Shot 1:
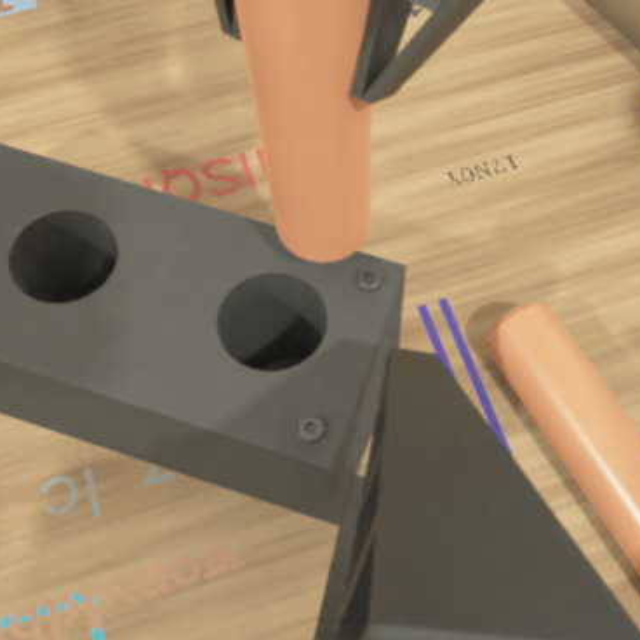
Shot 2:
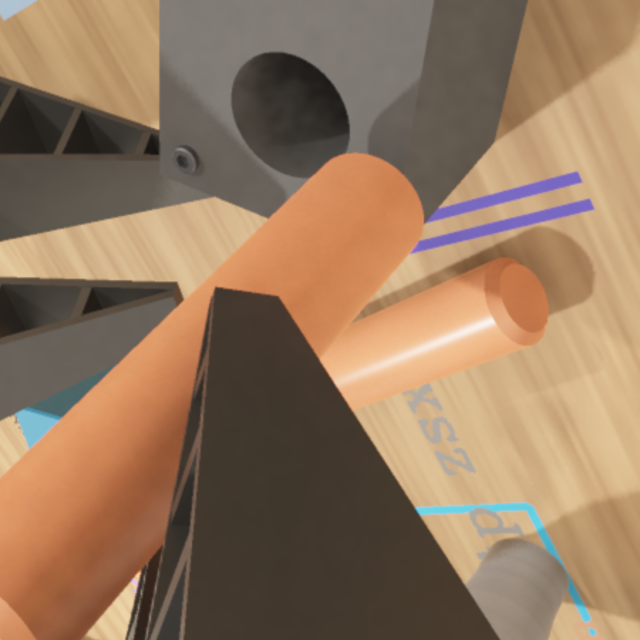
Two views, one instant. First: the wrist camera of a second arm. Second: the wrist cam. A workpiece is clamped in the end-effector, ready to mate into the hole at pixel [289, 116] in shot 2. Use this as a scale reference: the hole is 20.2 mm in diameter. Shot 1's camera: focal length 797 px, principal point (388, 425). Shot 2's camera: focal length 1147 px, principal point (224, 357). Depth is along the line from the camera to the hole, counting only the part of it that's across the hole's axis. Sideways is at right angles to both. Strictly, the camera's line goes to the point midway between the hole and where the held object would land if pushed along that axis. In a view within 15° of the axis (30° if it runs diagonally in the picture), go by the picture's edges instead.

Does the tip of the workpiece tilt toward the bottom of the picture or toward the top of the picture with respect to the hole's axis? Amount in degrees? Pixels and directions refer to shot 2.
0 degrees
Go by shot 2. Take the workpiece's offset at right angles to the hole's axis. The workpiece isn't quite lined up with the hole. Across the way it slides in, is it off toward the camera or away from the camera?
toward
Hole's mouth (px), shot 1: (272, 320)
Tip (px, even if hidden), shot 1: (324, 227)
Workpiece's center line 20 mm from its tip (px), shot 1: (317, 153)
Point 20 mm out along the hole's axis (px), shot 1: (258, 261)
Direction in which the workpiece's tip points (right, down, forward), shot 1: [-0.03, 0.35, 0.94]
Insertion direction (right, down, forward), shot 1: [-0.03, 0.35, 0.94]
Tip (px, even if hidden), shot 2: (374, 201)
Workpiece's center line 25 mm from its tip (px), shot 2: (284, 297)
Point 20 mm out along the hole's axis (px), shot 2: (215, 181)
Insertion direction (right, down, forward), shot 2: [0.54, -0.57, 0.62]
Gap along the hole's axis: 6.5 mm
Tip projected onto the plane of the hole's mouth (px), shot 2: (394, 179)
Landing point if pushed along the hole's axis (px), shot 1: (325, 247)
